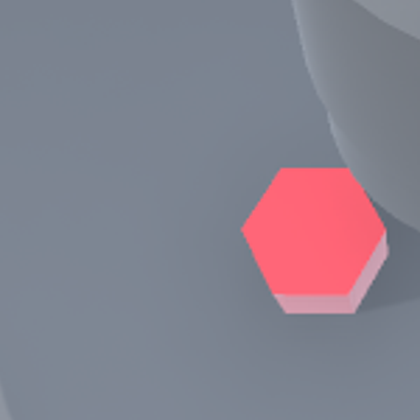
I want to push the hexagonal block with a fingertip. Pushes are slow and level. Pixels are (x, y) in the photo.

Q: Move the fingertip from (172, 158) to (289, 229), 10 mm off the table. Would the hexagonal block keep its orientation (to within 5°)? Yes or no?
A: Yes
